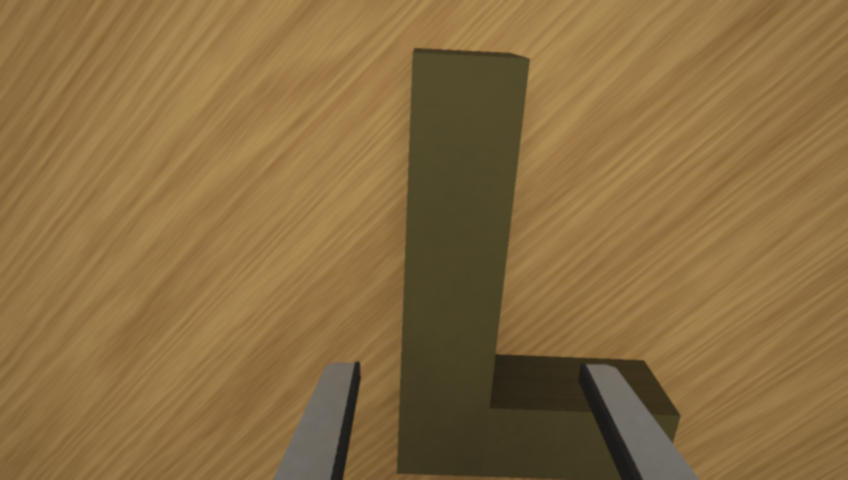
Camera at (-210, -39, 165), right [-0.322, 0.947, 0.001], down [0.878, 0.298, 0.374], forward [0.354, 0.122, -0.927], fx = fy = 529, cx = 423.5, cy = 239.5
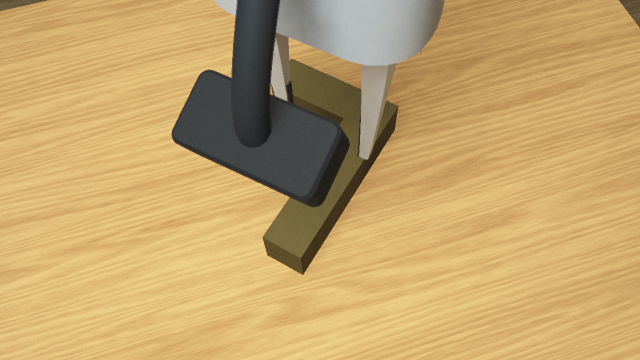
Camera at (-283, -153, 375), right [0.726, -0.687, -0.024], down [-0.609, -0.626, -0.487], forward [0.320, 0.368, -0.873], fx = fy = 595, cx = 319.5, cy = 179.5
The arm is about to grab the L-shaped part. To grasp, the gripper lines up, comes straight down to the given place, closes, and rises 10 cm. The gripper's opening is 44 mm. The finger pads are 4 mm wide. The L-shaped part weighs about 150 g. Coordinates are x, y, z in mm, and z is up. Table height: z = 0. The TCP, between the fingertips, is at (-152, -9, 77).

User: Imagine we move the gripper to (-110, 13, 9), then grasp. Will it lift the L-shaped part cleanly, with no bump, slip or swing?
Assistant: No.

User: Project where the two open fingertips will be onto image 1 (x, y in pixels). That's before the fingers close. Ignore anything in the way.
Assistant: (408, 364) and (533, 365)

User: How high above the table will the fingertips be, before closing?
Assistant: 9 mm

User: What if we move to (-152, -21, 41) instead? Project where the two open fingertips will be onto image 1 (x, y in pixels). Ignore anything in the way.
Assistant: (332, 275) and (500, 276)

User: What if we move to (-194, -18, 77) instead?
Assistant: (379, 159) and (636, 162)

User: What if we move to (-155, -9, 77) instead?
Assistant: (365, 356) and (586, 357)
